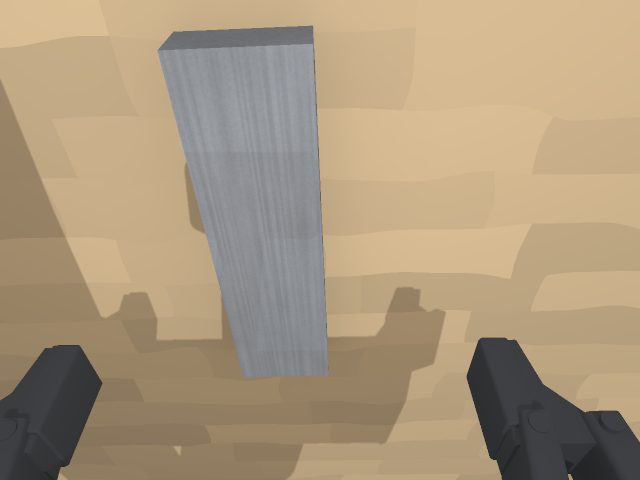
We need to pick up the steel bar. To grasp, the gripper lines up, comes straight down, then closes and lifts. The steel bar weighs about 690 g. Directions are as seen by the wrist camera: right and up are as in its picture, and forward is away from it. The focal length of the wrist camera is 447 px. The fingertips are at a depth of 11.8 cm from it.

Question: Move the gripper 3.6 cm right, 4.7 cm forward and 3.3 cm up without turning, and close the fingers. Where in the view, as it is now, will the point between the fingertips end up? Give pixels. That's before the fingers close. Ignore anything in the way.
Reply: [390, 237]

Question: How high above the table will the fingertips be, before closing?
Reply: 0.4 cm

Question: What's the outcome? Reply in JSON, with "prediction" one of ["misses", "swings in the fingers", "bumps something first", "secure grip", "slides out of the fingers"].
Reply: {"prediction": "bumps something first"}

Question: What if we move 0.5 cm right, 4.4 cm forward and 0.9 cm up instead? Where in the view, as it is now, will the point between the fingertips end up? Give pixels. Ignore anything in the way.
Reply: [304, 304]

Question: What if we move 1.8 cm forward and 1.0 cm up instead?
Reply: [286, 313]

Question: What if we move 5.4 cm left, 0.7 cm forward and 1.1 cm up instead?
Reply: [88, 314]

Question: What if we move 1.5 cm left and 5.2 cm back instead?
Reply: [152, 456]

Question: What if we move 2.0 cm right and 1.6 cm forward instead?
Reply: [351, 346]

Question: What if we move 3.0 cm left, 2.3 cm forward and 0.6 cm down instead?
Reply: [192, 360]
